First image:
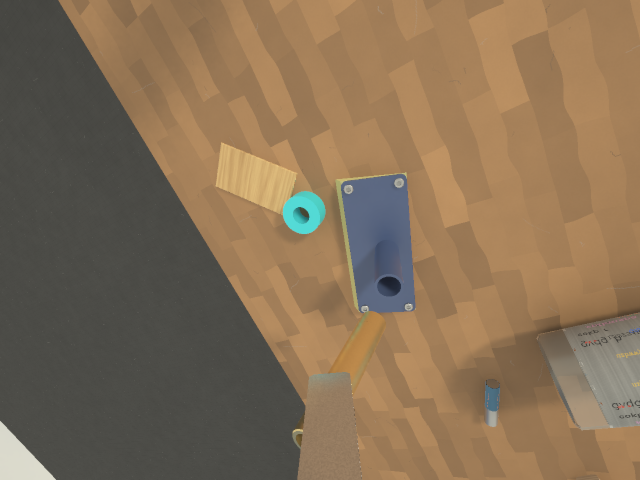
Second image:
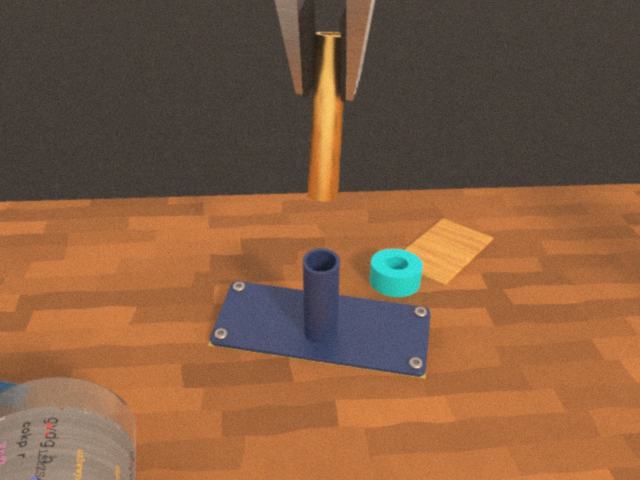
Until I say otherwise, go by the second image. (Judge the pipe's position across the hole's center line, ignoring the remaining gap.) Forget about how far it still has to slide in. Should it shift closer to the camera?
Yes
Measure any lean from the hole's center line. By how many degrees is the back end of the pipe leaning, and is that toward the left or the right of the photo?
3°, toward the right.
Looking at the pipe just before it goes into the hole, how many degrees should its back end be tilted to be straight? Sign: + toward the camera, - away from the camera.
+18°
